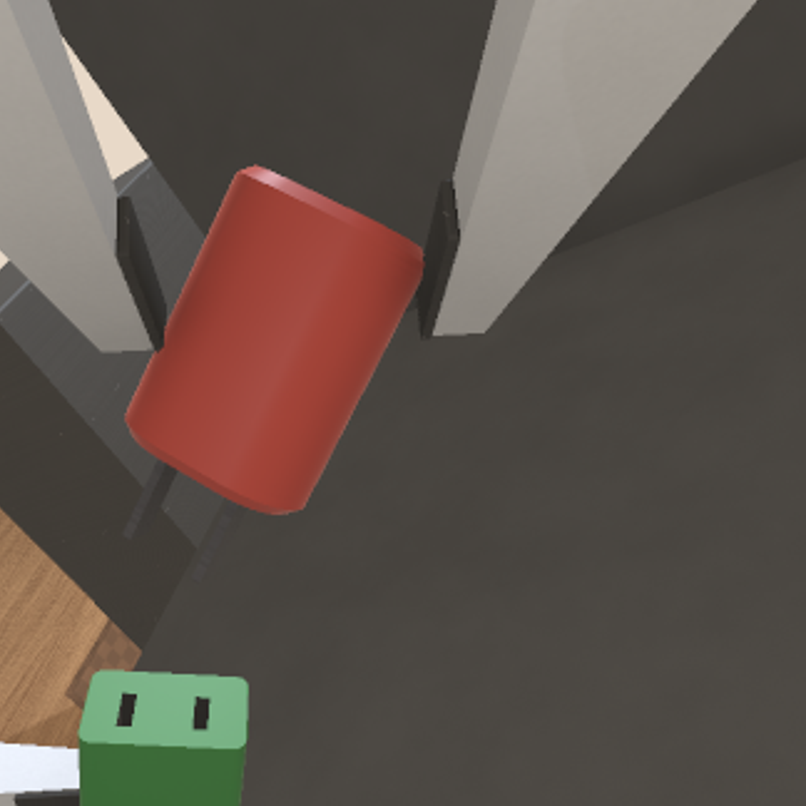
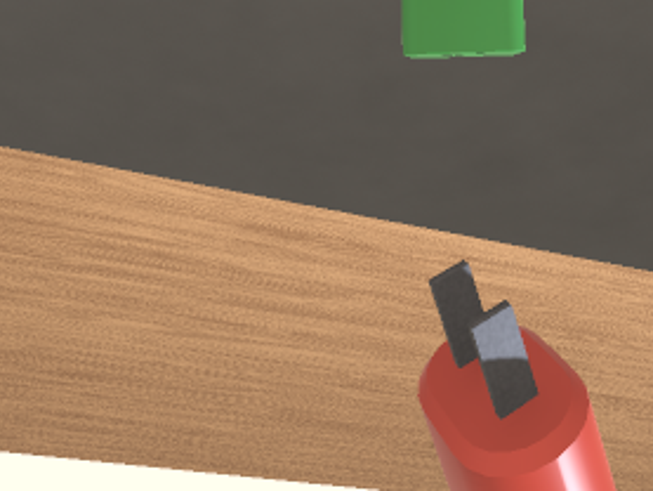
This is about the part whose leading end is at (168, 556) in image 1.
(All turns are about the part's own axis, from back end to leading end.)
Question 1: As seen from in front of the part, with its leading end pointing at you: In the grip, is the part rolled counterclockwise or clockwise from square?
Counterclockwise
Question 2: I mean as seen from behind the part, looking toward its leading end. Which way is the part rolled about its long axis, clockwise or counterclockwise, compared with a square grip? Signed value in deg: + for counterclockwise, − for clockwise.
-19
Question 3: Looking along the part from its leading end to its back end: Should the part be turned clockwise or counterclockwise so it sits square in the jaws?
Clockwise
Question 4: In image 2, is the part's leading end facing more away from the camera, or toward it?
Toward
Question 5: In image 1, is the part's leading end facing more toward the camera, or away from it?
Away
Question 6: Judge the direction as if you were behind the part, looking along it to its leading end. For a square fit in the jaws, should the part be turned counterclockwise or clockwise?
Counterclockwise
